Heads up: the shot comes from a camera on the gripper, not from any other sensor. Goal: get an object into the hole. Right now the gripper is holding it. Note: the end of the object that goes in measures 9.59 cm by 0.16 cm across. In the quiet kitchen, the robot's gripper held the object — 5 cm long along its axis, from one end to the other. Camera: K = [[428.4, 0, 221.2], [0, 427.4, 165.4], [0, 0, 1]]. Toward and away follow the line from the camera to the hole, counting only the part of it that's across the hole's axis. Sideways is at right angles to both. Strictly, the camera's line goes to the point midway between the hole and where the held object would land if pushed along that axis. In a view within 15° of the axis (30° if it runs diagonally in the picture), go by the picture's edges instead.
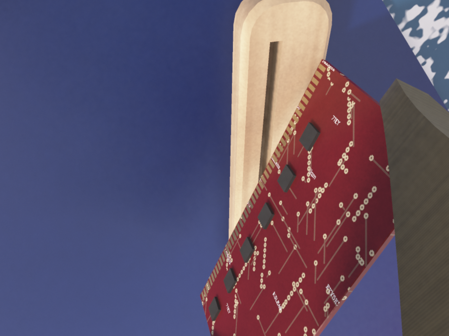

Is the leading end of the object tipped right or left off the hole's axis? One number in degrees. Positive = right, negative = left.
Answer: -2

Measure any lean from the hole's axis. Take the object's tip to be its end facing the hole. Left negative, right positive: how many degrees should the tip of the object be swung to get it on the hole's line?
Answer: 2°

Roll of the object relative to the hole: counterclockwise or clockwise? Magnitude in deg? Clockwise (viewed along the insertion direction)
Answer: 24 deg clockwise

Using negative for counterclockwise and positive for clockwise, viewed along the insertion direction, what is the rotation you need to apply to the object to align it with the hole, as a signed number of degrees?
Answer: -24°

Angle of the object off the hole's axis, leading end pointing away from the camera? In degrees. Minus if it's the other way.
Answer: 7

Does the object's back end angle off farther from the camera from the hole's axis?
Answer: no

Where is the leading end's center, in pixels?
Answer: [253, 195]

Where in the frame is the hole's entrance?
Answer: [263, 178]

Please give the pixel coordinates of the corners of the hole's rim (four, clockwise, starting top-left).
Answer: [269, 44], [282, 43], [259, 261], [251, 263]

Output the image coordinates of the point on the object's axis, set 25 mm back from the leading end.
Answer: [281, 250]

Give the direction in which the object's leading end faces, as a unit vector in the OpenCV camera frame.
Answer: [-0.26, -0.56, 0.79]

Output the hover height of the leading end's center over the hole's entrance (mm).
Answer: 5.5

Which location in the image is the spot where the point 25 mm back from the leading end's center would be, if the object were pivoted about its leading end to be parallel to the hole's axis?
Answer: [280, 257]

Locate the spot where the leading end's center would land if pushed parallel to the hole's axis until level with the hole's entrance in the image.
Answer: [248, 184]
